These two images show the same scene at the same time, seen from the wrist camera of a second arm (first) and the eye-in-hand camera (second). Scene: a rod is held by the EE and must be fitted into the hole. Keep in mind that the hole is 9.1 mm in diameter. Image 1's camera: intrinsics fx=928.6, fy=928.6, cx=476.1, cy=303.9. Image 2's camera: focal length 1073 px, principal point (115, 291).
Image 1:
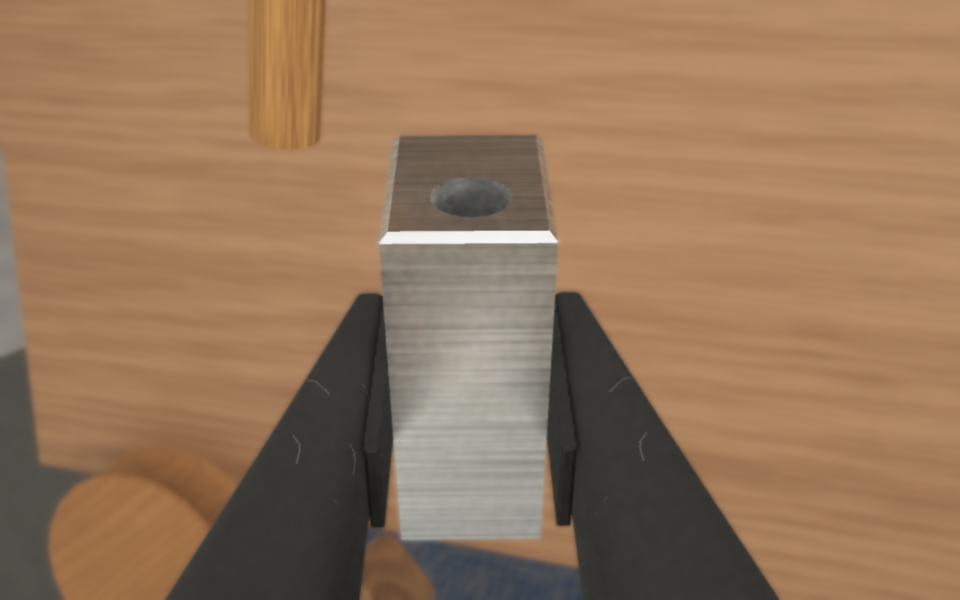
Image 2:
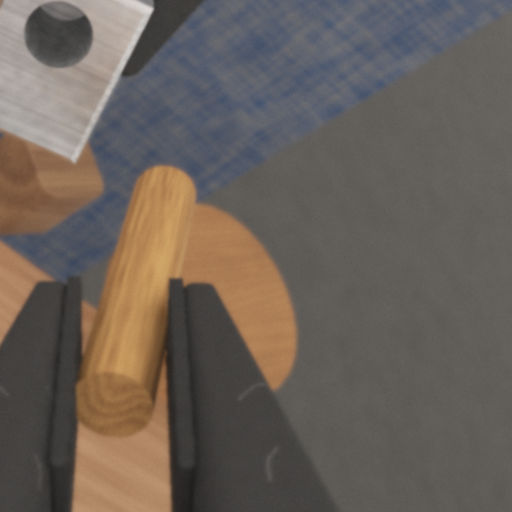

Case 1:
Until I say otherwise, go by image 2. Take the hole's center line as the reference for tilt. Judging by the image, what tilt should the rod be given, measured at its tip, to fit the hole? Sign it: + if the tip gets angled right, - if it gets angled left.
-8°
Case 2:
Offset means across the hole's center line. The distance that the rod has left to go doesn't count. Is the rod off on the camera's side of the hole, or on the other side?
the other side
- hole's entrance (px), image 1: (471, 196)
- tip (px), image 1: (284, 134)
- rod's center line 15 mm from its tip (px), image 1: (286, 13)
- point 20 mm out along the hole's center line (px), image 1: (470, 19)
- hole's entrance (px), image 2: (58, 35)
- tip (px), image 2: (165, 193)
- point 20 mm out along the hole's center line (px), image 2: (48, 95)
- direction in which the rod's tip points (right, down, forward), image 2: [0.16, -0.54, 0.83]
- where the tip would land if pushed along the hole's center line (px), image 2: (164, 191)
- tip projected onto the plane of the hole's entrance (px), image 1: (285, 140)
